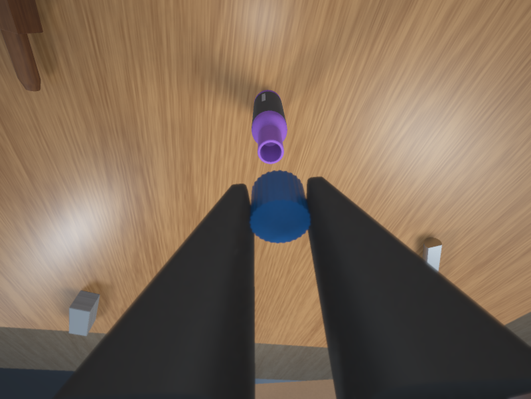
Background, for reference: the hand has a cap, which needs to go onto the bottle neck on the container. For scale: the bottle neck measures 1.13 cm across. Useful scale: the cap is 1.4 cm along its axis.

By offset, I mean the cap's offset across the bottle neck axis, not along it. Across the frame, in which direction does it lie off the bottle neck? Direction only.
right
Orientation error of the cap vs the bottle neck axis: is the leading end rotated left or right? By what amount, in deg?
0 degrees
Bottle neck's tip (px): [270, 152]
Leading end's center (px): [277, 192]
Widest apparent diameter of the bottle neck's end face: 26 px
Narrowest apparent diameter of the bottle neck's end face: 24 px
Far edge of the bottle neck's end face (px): [271, 164]
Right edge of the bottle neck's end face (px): [284, 151]
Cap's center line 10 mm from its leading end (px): [279, 212]
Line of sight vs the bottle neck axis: 27 degrees
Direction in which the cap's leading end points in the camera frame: [-0.01, -0.63, 0.78]
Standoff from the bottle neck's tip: 28.3 mm
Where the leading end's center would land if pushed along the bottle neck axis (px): [274, 152]
